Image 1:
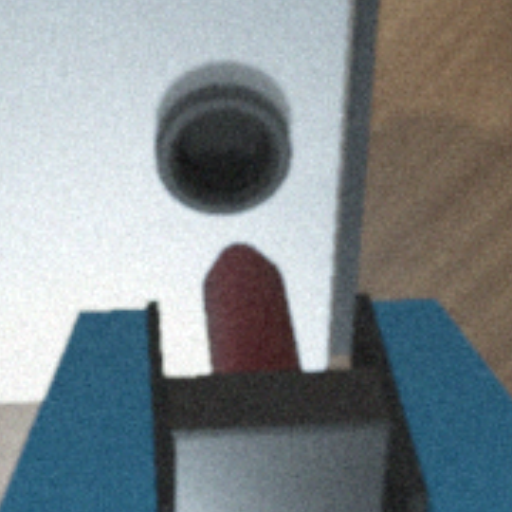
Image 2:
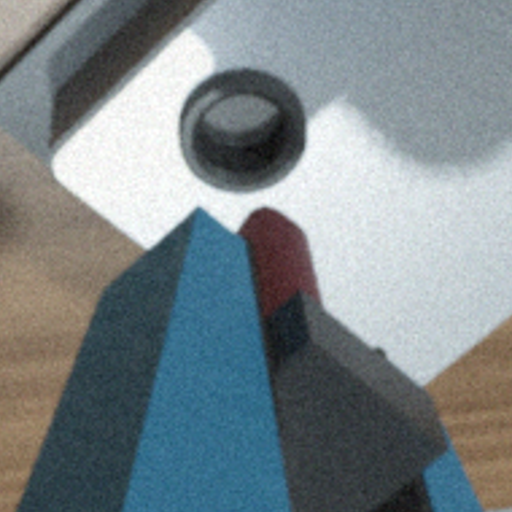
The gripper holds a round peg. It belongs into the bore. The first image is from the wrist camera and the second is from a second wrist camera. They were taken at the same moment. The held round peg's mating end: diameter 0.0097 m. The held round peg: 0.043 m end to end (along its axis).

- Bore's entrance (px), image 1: (224, 158)
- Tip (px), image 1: (238, 260)
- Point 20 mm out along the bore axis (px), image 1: (236, 238)
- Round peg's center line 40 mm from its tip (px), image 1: (275, 491)
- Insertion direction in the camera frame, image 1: [-0.11, -0.50, 0.86]
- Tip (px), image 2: (264, 224)
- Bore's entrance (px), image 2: (243, 139)
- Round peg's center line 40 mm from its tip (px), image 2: (302, 438)
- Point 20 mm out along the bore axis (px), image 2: (256, 214)
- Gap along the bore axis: 23 mm
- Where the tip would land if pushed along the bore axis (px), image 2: (249, 134)
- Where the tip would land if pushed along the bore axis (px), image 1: (223, 165)

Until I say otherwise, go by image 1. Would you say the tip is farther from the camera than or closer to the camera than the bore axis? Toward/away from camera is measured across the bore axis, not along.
Farther

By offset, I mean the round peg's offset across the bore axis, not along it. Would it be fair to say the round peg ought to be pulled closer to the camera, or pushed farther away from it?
pulled

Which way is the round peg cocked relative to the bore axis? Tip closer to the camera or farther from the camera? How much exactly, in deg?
0°
